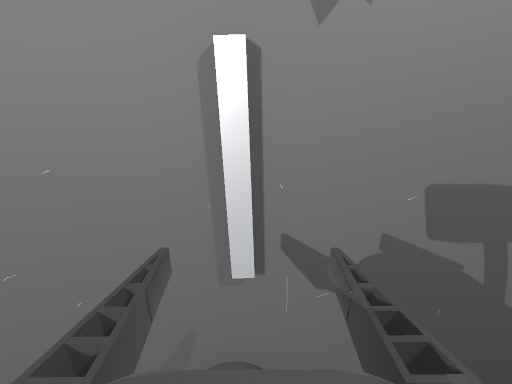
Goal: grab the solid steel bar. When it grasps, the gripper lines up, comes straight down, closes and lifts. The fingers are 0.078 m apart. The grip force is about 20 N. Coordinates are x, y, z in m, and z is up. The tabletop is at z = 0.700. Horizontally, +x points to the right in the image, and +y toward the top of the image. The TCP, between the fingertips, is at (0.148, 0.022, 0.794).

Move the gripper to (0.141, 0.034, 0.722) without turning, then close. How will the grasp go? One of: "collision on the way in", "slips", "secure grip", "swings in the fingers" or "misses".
misses

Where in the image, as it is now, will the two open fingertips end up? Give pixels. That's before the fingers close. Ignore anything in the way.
(187, 183) and (295, 184)

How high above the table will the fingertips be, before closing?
0.022 m
